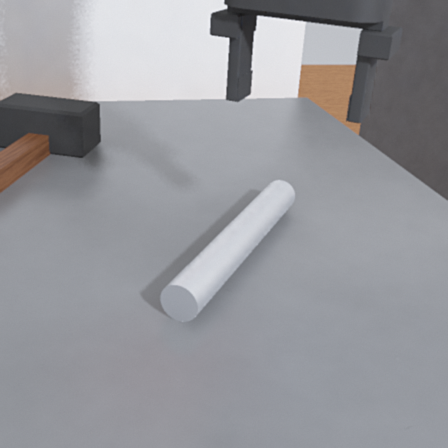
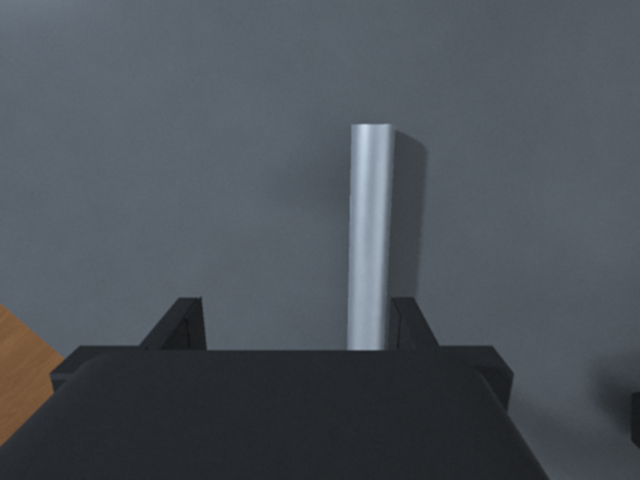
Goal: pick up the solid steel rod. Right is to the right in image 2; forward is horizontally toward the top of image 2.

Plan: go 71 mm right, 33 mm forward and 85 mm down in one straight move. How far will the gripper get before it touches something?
All the way
